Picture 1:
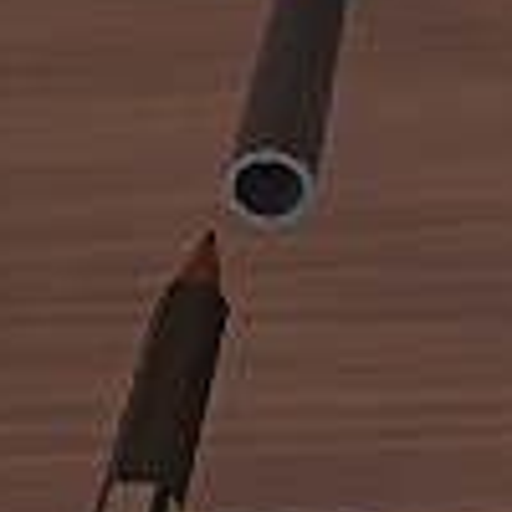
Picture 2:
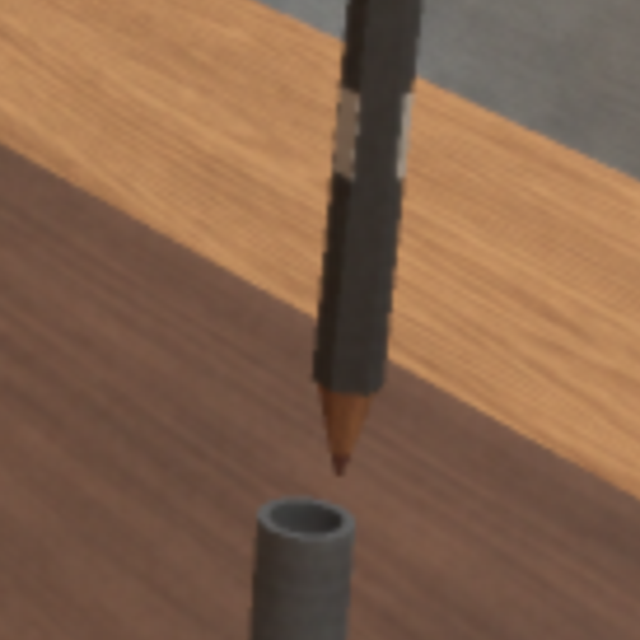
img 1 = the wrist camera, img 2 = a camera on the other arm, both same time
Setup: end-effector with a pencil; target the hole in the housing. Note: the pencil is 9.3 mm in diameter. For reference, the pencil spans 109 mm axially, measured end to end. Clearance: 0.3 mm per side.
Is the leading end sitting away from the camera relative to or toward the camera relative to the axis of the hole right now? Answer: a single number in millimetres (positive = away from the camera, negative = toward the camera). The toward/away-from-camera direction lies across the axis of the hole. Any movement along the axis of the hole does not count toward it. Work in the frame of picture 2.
-5
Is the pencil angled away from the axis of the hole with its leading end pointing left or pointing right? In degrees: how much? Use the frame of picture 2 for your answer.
1 degree left
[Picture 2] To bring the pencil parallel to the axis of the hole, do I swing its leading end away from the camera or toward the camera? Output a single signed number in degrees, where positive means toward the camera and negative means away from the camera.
-1
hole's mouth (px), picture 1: (269, 188)
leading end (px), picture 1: (211, 233)
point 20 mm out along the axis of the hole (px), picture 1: (246, 291)
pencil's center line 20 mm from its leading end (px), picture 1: (180, 350)
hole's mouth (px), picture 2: (306, 518)
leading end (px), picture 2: (338, 474)
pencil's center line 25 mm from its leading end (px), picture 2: (356, 293)
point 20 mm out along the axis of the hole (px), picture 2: (316, 378)
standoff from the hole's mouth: 9 mm
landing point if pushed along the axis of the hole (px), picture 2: (334, 538)
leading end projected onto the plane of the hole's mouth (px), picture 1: (223, 190)
